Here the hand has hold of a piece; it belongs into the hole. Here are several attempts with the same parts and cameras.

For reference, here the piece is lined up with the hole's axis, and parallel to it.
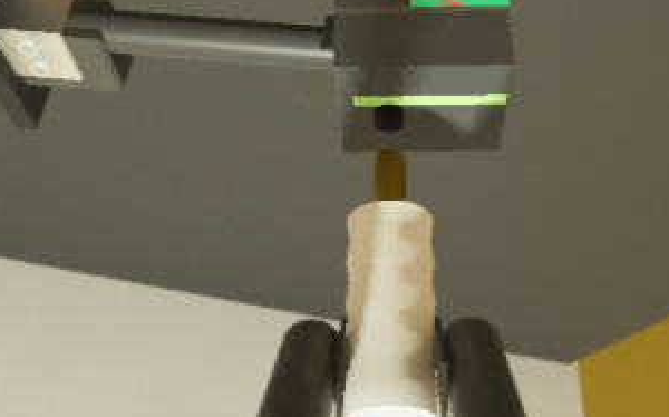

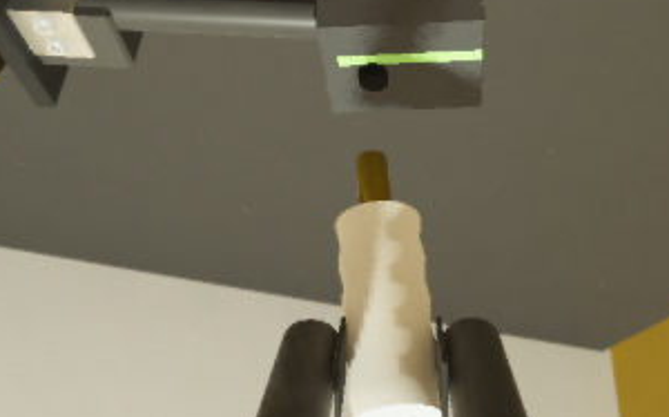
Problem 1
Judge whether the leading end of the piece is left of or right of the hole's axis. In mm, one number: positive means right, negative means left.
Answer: 0
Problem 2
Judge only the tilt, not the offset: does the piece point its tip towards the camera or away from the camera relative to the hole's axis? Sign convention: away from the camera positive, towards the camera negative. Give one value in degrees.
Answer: 0.6
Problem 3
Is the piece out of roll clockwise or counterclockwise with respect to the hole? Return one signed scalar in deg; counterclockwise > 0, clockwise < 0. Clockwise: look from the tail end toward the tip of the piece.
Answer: 2.0
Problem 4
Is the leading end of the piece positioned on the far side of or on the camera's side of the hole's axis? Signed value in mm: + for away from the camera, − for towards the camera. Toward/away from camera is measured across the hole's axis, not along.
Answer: -5
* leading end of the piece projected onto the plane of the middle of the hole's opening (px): (372, 63)

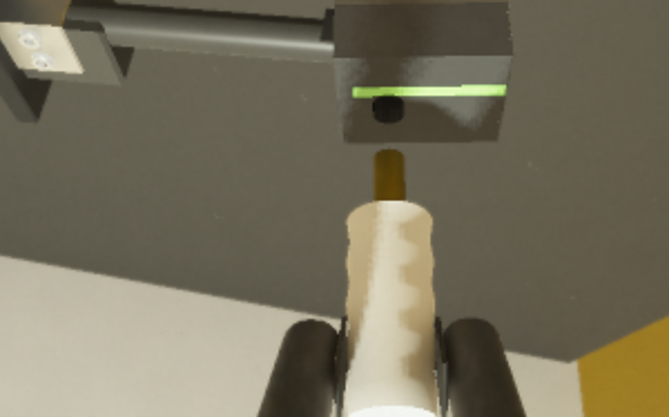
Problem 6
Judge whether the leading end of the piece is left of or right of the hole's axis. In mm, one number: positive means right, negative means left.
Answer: 0
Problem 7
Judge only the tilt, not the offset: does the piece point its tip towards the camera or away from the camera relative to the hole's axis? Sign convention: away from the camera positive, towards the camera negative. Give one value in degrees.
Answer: 0.0
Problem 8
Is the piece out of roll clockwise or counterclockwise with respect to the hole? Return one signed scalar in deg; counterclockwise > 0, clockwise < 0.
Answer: 0.0
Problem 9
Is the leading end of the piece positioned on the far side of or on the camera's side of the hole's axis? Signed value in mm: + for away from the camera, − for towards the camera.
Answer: 0
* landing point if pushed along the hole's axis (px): (388, 109)

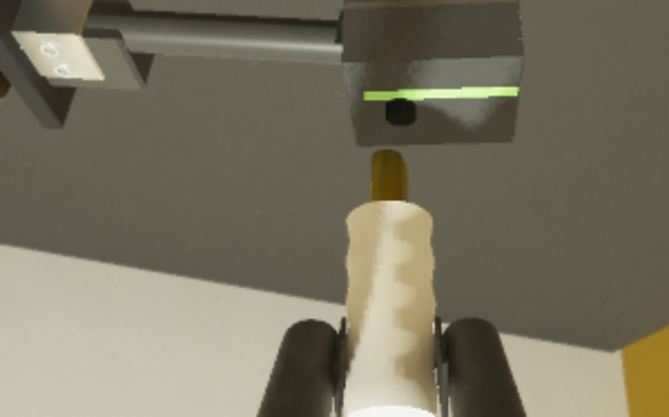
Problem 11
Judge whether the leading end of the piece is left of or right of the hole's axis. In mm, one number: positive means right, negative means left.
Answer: -2
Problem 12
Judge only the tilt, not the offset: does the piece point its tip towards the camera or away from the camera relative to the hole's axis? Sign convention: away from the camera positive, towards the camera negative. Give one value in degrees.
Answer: 0.7
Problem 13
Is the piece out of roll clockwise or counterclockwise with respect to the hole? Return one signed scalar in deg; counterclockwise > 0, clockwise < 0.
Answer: 12.3
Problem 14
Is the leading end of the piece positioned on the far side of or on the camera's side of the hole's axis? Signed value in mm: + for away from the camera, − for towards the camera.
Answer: 1
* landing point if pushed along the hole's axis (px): (389, 114)

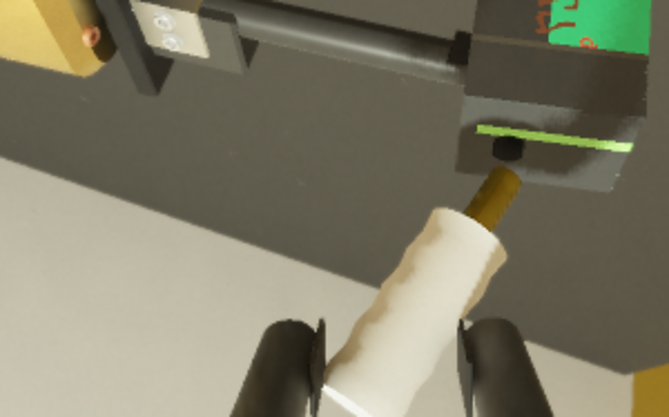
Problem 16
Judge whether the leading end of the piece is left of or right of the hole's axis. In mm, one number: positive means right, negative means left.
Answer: 0
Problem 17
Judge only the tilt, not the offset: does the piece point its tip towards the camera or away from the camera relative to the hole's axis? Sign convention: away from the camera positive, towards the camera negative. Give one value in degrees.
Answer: -3.9
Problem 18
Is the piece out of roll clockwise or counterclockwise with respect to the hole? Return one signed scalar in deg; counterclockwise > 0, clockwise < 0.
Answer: -2.5
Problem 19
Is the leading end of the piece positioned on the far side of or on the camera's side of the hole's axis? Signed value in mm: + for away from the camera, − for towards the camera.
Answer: -8
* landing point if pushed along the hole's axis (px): (512, 127)

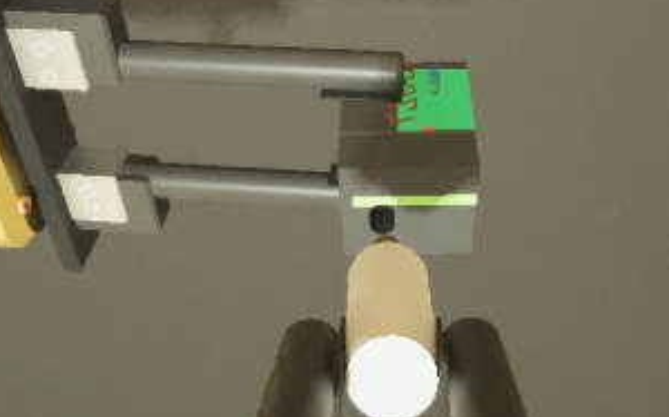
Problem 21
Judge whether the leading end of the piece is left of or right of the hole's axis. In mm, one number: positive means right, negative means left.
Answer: 1
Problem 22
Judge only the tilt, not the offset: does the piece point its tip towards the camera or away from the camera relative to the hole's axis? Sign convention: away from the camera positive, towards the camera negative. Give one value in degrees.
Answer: 21.9
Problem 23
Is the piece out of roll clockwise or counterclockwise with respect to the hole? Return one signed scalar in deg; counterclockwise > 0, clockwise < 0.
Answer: 5.7
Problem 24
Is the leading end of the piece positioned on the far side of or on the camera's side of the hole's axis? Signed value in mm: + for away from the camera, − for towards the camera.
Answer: -13
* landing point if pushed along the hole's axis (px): (386, 177)
